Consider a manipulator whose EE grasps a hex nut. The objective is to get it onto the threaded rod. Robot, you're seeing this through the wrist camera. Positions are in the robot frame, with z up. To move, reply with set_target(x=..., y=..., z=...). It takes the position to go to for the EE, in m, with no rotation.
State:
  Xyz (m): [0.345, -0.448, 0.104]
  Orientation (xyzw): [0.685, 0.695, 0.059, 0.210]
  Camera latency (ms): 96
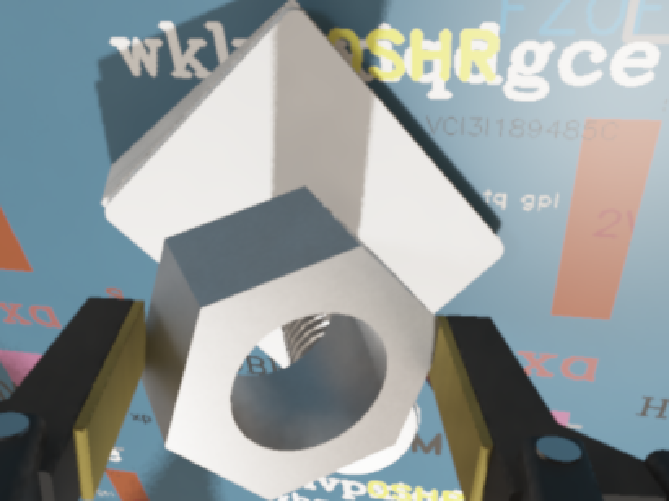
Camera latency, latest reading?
96 ms

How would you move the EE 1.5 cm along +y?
set_target(x=0.345, y=-0.433, z=0.104)
